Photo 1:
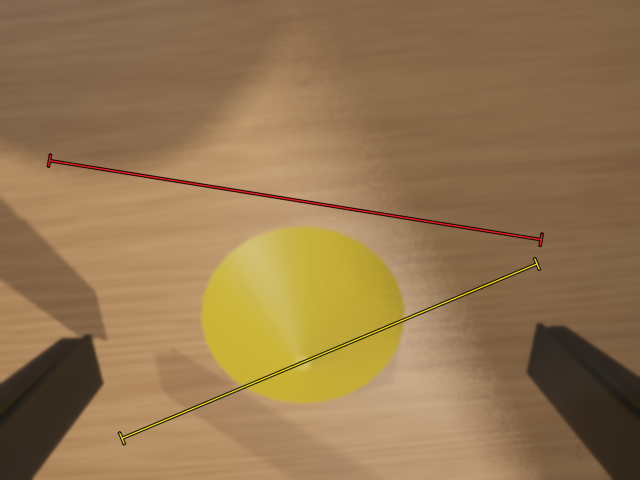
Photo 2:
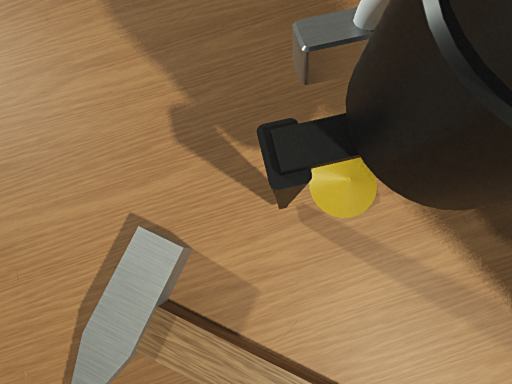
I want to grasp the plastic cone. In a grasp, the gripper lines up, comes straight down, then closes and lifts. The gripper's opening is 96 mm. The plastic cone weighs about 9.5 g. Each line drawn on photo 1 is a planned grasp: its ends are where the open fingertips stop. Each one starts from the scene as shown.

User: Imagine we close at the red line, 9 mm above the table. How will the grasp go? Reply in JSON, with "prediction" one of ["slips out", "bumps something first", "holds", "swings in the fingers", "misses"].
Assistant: {"prediction": "misses"}

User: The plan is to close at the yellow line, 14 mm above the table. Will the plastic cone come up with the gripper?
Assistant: No
